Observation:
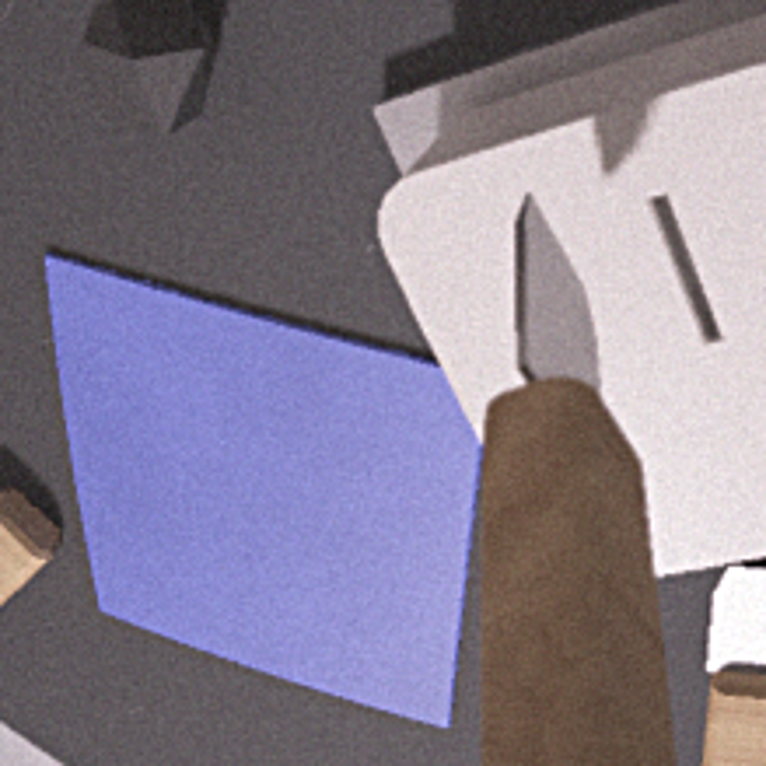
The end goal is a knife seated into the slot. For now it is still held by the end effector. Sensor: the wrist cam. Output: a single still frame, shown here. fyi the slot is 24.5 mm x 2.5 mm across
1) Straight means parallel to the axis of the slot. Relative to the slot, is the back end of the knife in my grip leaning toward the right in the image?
Yes
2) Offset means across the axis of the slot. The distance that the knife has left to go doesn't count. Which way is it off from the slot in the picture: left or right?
Left
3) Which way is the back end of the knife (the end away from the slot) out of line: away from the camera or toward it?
Away from the camera
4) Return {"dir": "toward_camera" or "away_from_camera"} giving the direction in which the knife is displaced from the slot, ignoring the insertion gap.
{"dir": "toward_camera"}
